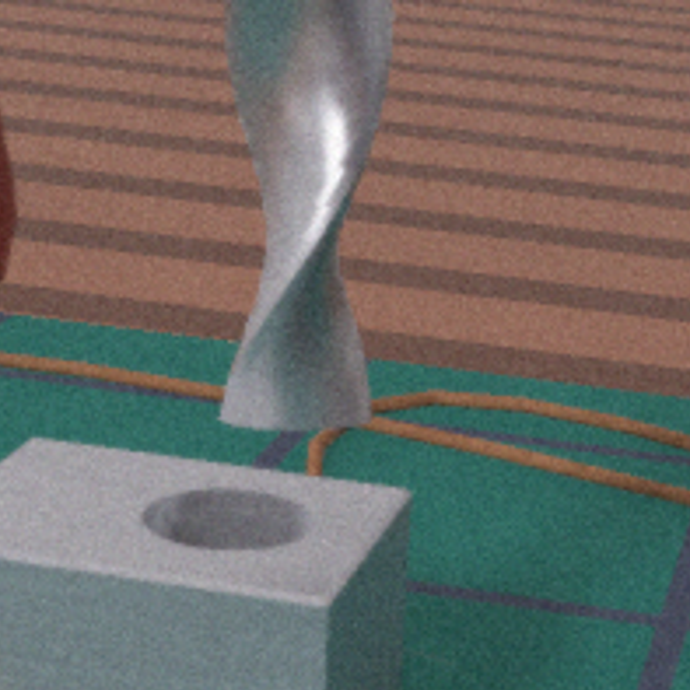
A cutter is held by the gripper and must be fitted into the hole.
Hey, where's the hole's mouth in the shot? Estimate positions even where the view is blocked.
(229, 518)
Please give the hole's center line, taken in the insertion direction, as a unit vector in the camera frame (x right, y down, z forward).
[-0.07, 0.87, 0.48]
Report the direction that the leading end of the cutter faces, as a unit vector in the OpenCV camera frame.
[-0.07, 0.87, 0.48]
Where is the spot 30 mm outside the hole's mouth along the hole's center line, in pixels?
(233, 147)
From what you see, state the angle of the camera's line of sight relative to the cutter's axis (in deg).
72 degrees
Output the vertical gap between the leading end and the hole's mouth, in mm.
8.2 mm
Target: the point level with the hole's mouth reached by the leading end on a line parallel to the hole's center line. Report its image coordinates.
(294, 513)
